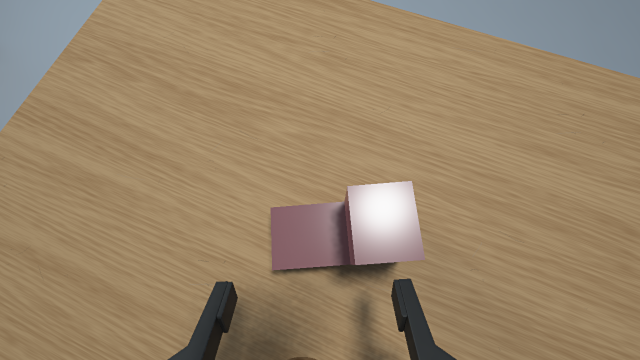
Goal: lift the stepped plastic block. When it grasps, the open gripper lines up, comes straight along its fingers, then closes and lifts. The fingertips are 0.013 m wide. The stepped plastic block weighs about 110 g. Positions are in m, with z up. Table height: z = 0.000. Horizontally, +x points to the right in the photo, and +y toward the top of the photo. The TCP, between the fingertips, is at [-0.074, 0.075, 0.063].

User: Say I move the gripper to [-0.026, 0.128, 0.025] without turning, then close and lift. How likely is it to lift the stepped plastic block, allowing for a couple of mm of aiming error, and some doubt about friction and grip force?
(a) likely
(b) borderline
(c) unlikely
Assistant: a

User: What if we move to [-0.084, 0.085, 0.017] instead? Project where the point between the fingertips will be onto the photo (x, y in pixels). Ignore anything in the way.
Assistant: [302, 265]
